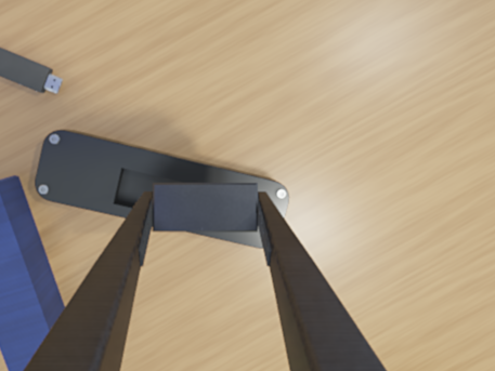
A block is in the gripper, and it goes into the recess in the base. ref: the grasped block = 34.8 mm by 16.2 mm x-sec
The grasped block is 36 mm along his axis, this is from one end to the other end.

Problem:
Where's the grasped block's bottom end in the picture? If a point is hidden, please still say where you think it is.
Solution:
(205, 201)

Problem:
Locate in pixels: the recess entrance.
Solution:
(153, 194)

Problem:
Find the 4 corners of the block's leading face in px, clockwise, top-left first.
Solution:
(165, 184), (244, 184), (244, 219), (165, 219)

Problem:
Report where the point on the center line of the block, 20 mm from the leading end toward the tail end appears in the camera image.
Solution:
(205, 204)

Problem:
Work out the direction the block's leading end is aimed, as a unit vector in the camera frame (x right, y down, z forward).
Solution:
[0.00, 0.04, 1.00]

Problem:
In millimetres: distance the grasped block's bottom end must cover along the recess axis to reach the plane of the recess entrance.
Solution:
Hard to tell from nearly end-on: about 17 to 37 mm. A side view would help.

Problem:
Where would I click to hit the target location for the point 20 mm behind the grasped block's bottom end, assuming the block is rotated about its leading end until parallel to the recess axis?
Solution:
(208, 212)

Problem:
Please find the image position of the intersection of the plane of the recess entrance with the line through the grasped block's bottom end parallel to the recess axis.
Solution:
(201, 189)

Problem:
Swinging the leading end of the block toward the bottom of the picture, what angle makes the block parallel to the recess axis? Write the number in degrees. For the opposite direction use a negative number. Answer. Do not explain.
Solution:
-8

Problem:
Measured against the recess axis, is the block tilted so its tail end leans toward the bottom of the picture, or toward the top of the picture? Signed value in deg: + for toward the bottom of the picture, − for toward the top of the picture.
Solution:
-8

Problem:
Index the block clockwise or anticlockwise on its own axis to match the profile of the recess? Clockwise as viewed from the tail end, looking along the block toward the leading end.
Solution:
Clockwise

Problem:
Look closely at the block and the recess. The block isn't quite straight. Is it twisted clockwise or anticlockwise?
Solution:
anticlockwise
